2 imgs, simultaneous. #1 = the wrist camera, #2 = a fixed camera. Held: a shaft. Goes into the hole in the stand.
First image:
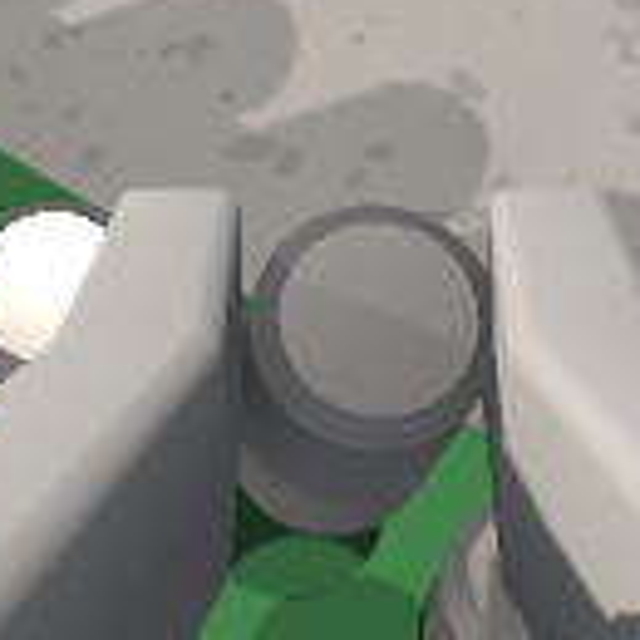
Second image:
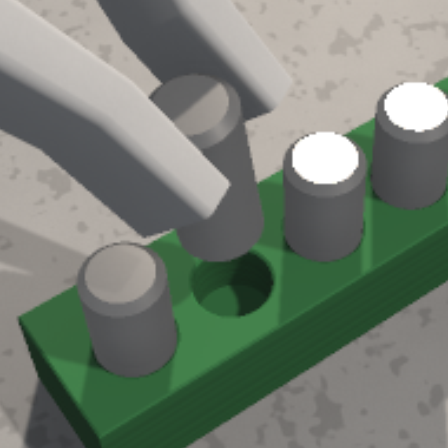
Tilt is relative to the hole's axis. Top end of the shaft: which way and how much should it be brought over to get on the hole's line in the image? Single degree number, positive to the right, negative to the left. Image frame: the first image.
-4°
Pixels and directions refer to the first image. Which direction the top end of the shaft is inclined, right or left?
It is inclined to the right.
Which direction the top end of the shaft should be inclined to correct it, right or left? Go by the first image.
It should be inclined to the left.
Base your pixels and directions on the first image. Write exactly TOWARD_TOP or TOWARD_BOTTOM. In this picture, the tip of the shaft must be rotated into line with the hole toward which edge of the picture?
TOWARD_BOTTOM
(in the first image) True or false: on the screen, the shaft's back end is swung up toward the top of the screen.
False
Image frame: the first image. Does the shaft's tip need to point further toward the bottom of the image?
Yes
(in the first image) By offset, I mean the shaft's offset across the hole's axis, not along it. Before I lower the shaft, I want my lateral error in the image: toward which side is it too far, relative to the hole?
The right.
